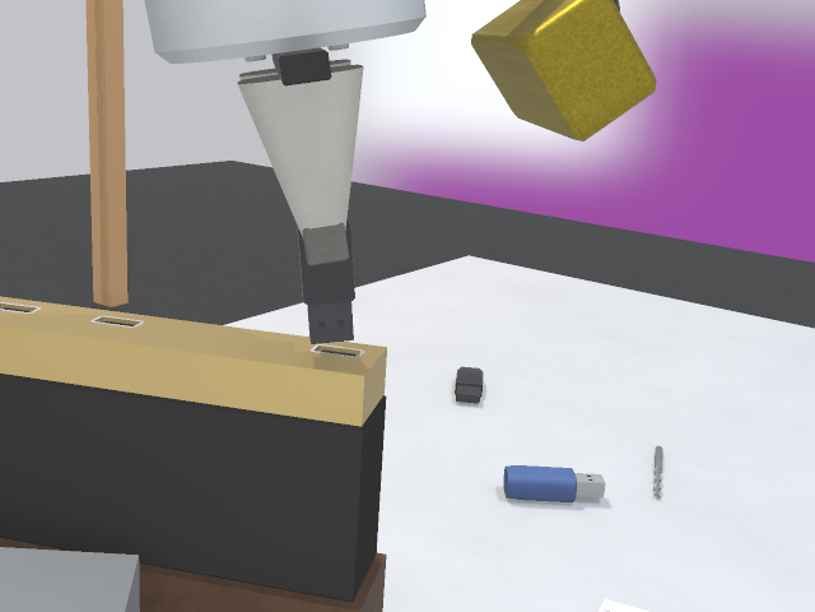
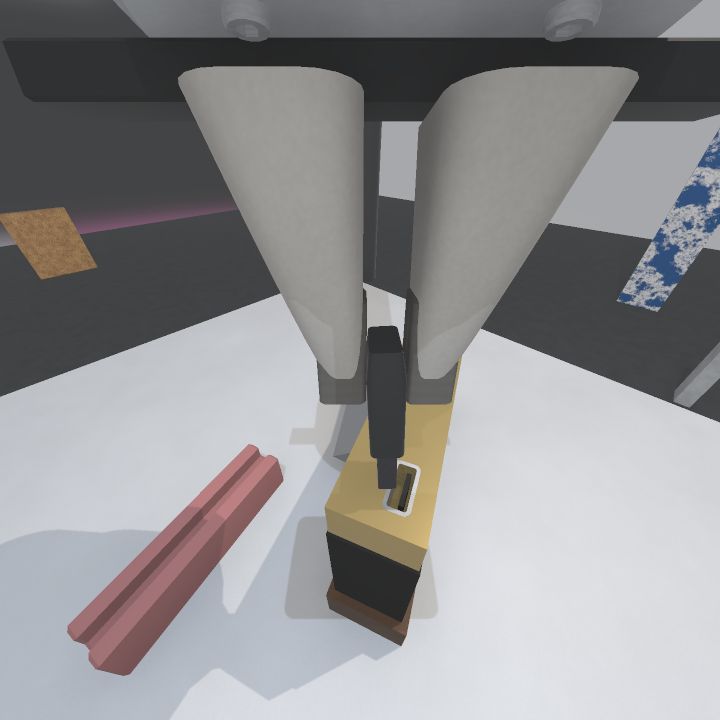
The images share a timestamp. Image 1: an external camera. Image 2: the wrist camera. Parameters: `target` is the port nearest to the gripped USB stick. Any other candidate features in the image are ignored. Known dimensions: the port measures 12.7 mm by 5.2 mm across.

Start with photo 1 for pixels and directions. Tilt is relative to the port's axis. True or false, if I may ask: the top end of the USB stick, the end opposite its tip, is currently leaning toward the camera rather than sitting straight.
True
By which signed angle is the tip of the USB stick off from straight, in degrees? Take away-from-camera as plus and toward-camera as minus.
+4°
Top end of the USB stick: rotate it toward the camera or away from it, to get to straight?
Away
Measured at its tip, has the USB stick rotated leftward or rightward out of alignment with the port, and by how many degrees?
Rightward, 6°
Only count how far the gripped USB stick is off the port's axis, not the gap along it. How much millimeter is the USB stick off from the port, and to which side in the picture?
1.8 mm to the left
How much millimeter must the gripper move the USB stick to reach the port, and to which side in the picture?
1.8 mm to the right
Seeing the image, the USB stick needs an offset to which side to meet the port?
The right
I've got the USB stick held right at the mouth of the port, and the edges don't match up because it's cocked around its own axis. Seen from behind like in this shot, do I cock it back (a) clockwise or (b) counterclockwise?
a
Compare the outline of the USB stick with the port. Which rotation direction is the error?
Counterclockwise
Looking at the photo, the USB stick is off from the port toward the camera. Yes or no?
Yes
